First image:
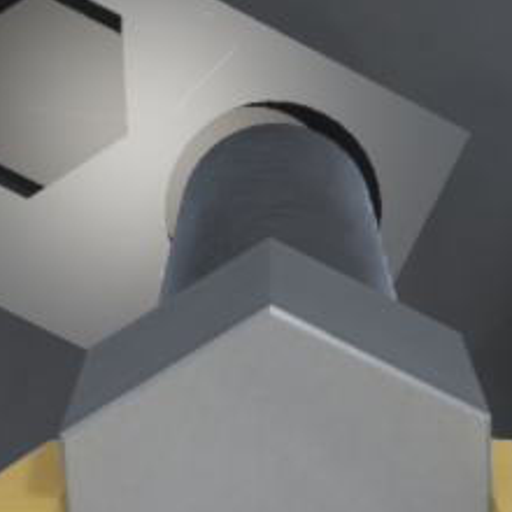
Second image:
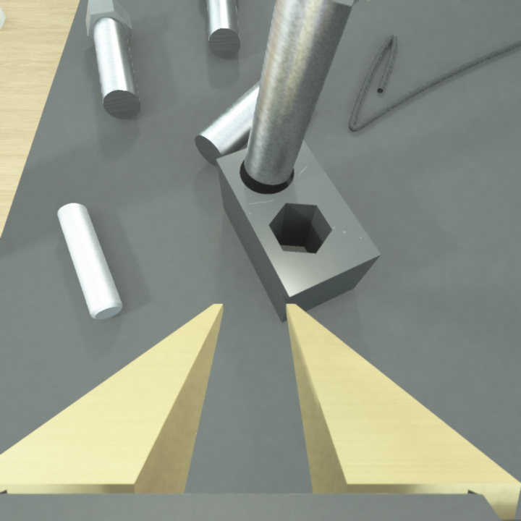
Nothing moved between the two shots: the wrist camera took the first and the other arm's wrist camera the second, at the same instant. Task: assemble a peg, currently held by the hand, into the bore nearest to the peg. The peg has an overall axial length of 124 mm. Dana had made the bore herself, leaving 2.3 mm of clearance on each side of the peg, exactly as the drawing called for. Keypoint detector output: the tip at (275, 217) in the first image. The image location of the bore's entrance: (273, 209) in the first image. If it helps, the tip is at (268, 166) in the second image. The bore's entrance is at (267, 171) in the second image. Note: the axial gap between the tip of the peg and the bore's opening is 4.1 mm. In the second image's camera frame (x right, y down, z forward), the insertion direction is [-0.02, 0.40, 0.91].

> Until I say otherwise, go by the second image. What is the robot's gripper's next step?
Tilt the peg's back end 9° to the left and 6° nearer to the camera, pivoting on its tip. Then slide it straight in.
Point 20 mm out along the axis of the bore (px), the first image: (284, 215)
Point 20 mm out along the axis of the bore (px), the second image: (268, 149)
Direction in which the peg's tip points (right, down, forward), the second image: [-0.18, 0.48, 0.86]
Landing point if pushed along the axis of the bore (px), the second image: (268, 170)
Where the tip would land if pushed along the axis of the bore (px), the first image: (273, 216)
